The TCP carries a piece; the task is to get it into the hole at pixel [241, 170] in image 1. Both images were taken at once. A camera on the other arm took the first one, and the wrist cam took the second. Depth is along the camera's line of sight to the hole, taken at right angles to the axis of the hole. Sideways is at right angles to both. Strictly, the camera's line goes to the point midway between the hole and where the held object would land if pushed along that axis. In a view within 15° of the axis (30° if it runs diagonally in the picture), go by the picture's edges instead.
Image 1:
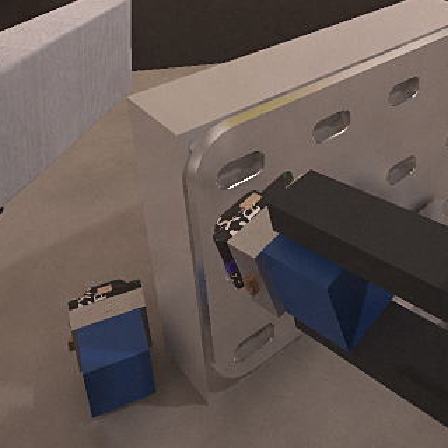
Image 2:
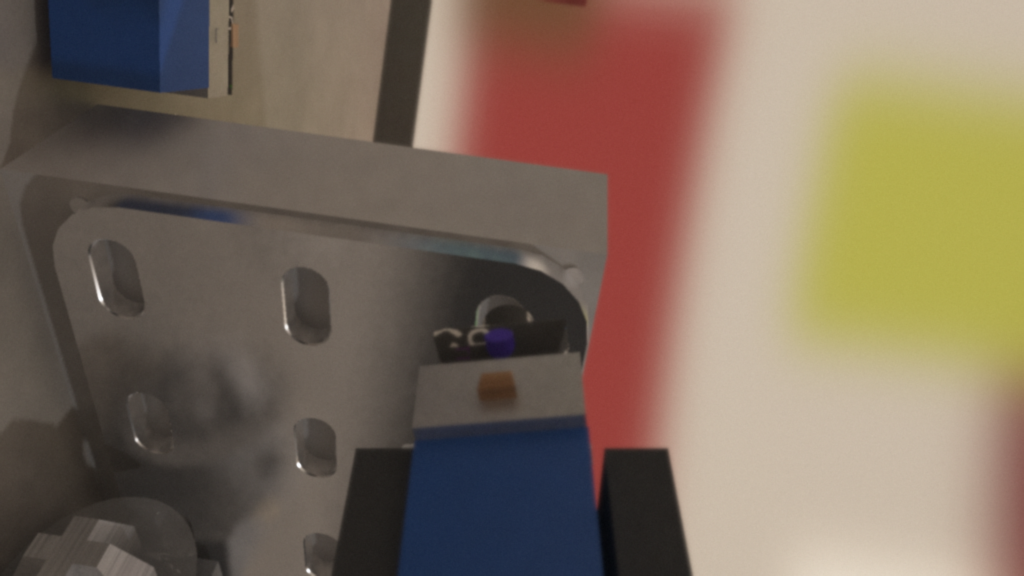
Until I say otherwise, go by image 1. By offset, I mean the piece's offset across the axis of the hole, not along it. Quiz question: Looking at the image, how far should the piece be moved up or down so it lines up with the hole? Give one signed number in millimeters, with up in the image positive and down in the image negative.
+13 mm

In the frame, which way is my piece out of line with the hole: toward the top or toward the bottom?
bottom

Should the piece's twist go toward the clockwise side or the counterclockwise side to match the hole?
clockwise

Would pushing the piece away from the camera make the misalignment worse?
No

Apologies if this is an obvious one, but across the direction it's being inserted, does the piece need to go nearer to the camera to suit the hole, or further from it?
further

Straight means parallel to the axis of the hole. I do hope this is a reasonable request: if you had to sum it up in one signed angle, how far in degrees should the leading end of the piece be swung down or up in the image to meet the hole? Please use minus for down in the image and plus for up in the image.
+8°

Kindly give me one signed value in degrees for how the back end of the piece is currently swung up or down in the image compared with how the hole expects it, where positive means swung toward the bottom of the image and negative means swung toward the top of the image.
-8°

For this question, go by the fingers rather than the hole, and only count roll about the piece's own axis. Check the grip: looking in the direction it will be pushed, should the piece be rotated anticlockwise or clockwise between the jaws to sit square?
It should be rotated clockwise between the jaws.

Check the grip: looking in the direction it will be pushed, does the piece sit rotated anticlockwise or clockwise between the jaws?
It sits rotated anticlockwise between the jaws.
